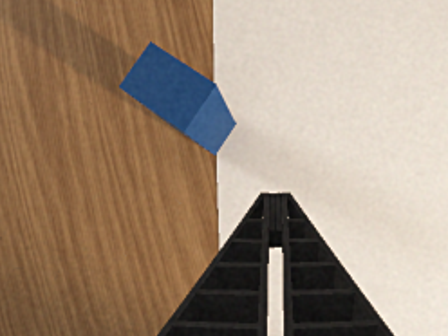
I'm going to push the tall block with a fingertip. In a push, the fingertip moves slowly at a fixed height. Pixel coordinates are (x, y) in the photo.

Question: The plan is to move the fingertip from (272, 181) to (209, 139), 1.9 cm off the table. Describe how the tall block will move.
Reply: It slides, and turns clockwise by about 10° (seen from above).
